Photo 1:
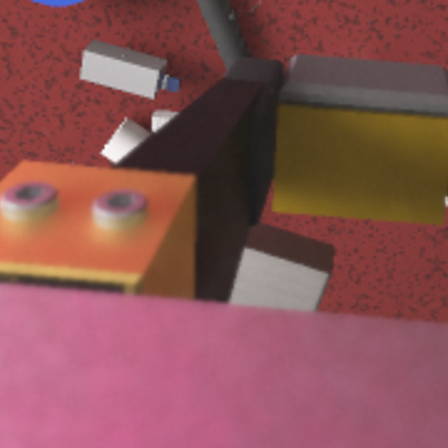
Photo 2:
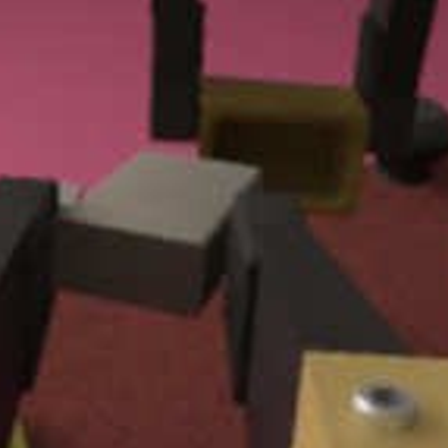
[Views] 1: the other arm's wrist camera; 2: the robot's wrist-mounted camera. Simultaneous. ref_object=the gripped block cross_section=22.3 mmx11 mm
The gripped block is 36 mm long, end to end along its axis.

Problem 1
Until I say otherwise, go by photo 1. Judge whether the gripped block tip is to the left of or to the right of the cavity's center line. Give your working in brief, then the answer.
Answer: Tip at (281,243), cavity at (359,192)
Gap along the axis ≈ 13.5 mm
Pushed straight in, it lands at (285,182)
Its miss has a component of 74.9 px to the left
Scale that way ≈ 5.12 px/mm
Offset = 74.9 / 5.12 = 14.6 mm
=> left
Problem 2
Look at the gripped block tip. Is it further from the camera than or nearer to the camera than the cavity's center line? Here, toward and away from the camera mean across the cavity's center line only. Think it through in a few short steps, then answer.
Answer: Photo 1: tip at (281,243), cavity at (359,192)
Photo 2: tip at (199,189), cavity at (280,161)
Let g be the gap along the axis, d the offset away from photo 1's camera, and s the offset to the right in photo 1
s ≈ -14.6 mm
In photo 1 it looks 11.3 mm out along the axis: 0.89 g - 0.46 d - 0.03 s = 11.3
In photo 2 it looks 2.1 mm out along the axis: 0.32 g + 0.9 d + 0.29 s = 2.1
Solving: g = 13.4 mm, d = 2.3 mm
=> further
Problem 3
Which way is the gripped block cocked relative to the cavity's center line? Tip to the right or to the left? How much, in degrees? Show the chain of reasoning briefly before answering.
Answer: Tip at (281,243)
10 mm back along its center line: (266,284)
If it were straight, that would be at (279,286)
The difference has a component of 12.6 px to the left
At about 4.9 px/mm, that's 12.6 / 4.9 = 2.6 mm
Its back end leans asin(2.6 / 10) = 15° that way, so its tip points to the right
=> right, 15°
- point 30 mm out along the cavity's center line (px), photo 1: (347,324)
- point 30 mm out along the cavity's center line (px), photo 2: (291,222)
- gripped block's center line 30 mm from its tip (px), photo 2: (140,251)
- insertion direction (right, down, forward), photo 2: [0.04, -0.27, 0.96]
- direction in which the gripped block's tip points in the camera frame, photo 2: [0.29, -0.23, 0.93]
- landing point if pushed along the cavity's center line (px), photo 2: (200,164)
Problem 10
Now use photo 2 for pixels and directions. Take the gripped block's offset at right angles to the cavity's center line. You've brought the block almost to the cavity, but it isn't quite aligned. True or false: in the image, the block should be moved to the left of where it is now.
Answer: False
